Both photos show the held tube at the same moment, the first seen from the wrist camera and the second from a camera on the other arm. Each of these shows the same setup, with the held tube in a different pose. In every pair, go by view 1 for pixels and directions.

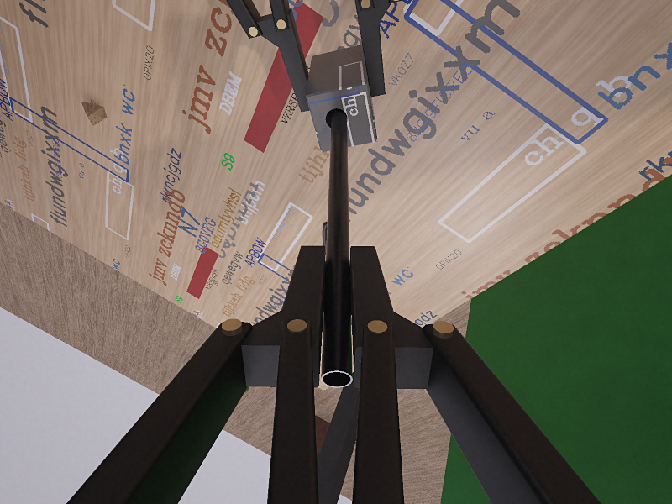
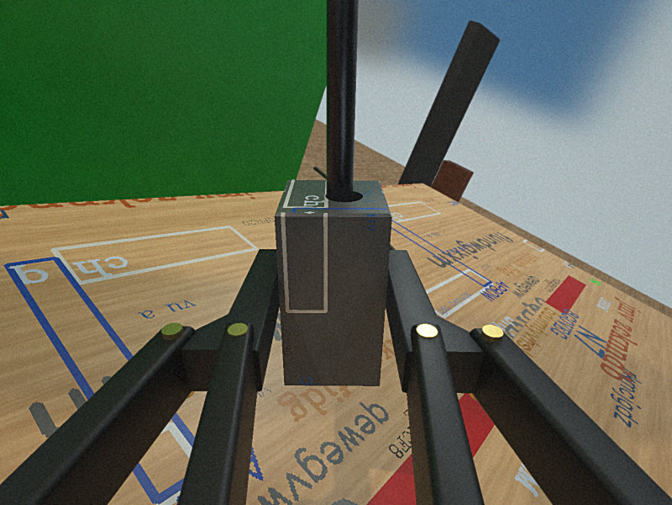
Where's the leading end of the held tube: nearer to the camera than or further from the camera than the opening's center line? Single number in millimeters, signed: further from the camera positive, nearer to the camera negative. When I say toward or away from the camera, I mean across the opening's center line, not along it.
0

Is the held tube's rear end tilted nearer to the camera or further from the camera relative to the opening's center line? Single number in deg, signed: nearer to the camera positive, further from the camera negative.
0

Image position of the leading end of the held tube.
(339, 119)

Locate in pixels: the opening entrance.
(336, 119)

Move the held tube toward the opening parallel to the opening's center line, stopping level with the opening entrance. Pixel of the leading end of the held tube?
(339, 119)

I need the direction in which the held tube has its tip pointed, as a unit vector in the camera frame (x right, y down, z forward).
[0.02, -0.67, 0.74]

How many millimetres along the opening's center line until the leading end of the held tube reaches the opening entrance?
0 mm

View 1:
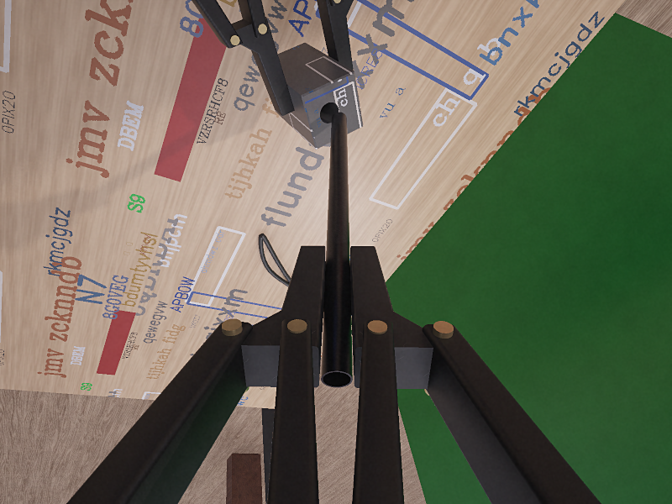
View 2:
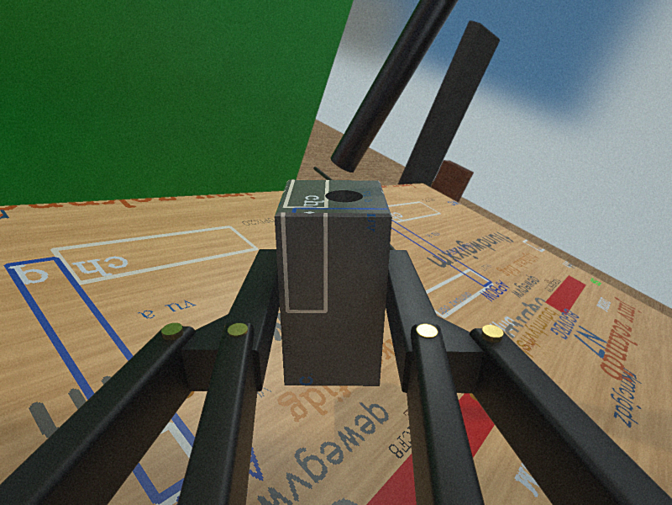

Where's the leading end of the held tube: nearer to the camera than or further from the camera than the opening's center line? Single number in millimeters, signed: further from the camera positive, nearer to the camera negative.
1

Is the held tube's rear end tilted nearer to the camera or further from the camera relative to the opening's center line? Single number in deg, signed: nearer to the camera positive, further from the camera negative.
22

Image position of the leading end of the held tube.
(339, 119)

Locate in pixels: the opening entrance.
(329, 112)

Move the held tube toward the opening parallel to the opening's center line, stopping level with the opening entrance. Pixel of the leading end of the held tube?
(330, 112)

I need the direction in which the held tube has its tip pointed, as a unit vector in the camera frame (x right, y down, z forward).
[0.02, -0.67, 0.74]

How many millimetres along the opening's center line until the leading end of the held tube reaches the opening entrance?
10 mm
